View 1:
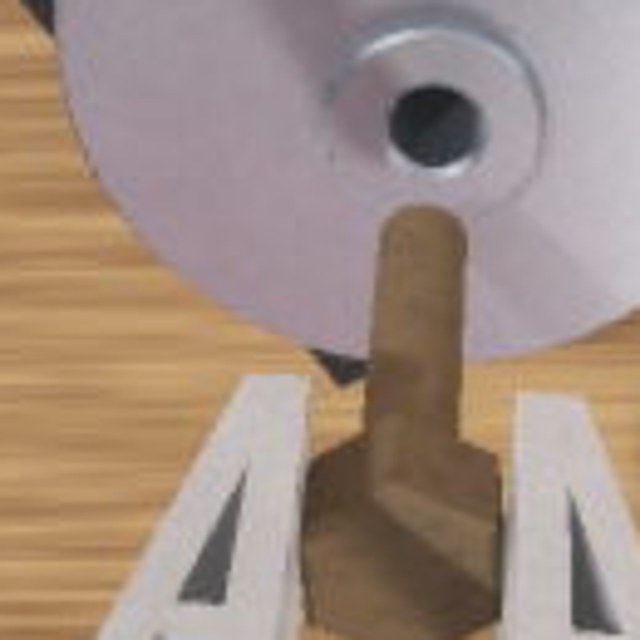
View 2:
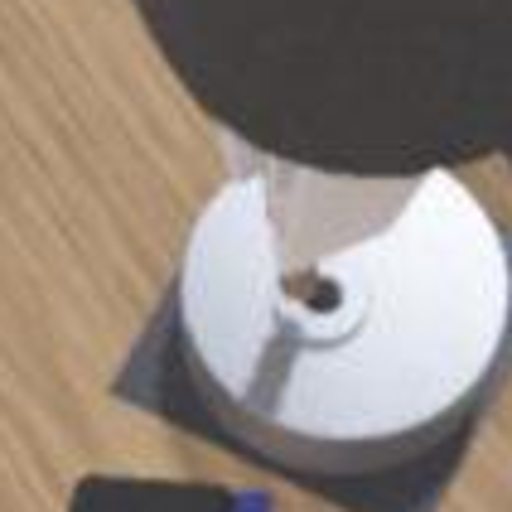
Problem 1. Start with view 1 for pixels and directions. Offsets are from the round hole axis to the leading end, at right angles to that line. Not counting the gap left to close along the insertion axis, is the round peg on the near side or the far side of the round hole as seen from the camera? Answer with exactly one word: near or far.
far
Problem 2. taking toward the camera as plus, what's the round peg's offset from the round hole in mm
-4 mm
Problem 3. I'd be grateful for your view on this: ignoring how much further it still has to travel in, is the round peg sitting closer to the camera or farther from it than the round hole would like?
farther
